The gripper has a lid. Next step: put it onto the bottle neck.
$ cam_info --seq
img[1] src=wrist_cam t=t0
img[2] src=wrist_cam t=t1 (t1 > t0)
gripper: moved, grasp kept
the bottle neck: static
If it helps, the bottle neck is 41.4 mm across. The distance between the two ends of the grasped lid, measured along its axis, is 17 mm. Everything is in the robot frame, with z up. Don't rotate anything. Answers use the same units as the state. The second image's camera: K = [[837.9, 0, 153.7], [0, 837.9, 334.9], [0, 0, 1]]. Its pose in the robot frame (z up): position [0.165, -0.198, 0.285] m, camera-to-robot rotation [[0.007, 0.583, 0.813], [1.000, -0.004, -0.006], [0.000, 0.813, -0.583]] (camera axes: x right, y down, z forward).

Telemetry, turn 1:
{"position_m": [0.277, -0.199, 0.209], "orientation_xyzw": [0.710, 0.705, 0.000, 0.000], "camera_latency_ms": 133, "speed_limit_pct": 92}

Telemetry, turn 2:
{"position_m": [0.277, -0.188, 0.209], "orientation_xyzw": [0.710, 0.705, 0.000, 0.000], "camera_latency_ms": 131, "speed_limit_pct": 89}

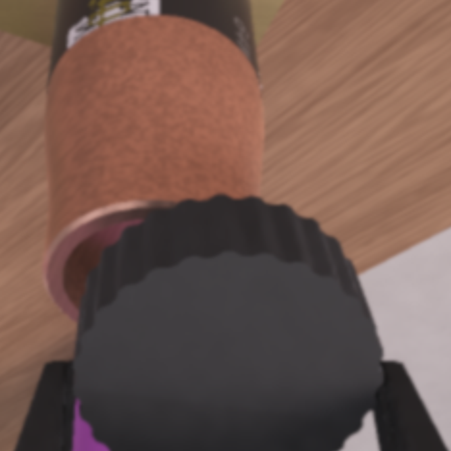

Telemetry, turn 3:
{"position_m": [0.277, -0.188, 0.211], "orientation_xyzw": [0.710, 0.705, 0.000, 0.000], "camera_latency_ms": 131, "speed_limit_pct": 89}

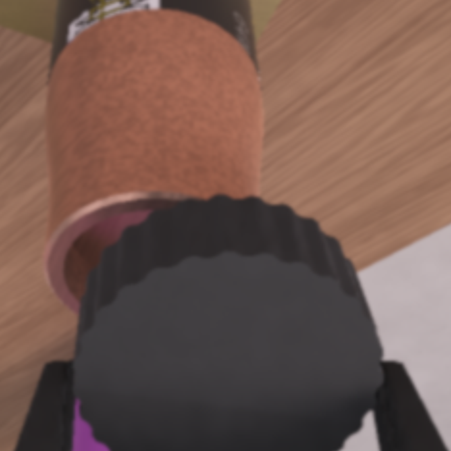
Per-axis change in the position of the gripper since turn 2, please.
[0.000, 0.000, 0.002]
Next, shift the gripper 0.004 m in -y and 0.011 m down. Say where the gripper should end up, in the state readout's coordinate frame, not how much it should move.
[0.277, -0.192, 0.200]
